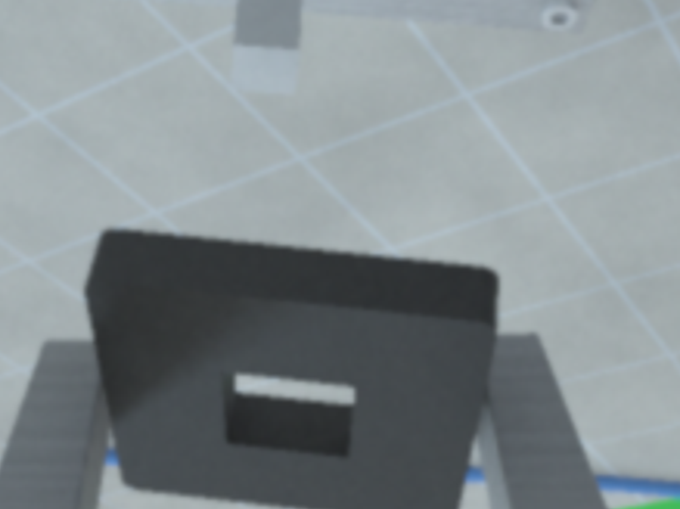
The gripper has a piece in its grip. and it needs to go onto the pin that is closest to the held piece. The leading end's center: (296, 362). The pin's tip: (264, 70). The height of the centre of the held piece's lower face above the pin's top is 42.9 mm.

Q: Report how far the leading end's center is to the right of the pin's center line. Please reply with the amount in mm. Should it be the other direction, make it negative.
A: 5.9
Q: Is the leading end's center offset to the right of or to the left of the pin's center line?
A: right
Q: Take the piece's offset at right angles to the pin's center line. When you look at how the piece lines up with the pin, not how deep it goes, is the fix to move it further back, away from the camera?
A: No
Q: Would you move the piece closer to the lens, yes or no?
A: Yes
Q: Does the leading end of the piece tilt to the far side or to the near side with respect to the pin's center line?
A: far side
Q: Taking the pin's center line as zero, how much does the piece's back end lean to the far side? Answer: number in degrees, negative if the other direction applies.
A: -6
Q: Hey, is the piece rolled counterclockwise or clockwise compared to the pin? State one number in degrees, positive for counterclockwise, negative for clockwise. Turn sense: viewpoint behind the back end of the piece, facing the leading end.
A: 4
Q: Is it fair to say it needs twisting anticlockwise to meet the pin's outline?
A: No
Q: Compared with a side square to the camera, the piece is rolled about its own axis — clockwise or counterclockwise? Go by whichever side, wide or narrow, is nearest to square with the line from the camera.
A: counterclockwise
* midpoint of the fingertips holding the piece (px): (291, 369)
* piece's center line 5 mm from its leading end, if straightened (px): (294, 401)
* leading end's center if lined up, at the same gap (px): (245, 352)
